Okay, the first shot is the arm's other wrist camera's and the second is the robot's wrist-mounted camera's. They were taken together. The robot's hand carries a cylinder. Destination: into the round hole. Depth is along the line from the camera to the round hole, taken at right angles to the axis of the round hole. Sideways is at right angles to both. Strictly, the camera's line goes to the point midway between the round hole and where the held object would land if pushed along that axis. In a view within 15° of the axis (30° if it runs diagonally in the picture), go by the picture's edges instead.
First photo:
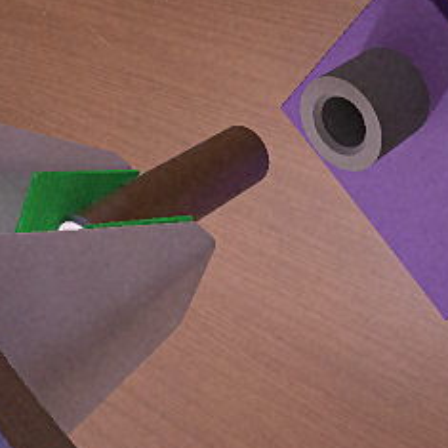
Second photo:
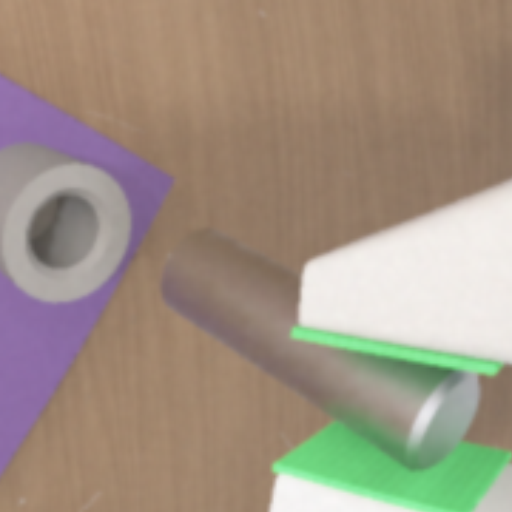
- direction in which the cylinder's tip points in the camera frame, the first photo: [0.62, -0.34, 0.71]
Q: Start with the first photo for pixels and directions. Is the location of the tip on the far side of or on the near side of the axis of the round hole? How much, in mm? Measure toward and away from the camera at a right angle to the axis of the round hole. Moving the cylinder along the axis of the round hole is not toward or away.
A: near side, 2.4 mm
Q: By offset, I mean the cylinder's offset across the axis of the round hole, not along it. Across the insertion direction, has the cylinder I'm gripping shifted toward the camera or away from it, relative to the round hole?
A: It has shifted toward the camera.
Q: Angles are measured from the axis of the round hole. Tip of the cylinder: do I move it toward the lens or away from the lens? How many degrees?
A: Toward the lens, 10.1°
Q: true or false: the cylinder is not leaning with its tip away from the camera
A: false
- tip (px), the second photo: (191, 268)
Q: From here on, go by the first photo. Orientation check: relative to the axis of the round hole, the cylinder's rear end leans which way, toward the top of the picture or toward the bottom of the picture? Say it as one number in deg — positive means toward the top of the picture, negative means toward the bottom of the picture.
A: 0.3
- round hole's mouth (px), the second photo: (68, 234)
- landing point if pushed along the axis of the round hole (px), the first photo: (334, 99)
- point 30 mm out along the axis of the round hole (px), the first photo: (229, 195)
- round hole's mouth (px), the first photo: (339, 124)
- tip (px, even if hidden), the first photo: (246, 153)
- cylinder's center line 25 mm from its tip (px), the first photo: (146, 211)
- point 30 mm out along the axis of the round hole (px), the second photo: (182, 305)
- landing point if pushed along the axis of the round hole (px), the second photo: (99, 218)
